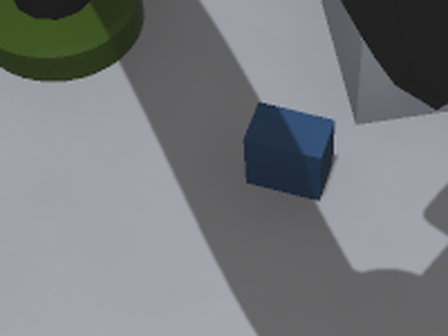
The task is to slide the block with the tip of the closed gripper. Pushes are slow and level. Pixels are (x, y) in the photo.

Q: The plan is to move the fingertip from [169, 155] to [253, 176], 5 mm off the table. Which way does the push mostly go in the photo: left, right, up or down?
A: right

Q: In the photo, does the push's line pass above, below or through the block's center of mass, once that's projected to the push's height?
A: Below it

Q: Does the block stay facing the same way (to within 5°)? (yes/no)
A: no
